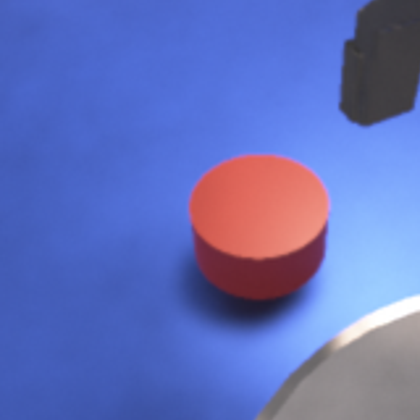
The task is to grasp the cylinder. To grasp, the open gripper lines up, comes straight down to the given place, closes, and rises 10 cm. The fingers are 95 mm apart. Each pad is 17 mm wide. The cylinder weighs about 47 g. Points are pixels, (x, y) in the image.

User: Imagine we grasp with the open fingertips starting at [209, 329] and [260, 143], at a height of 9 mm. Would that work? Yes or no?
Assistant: Yes
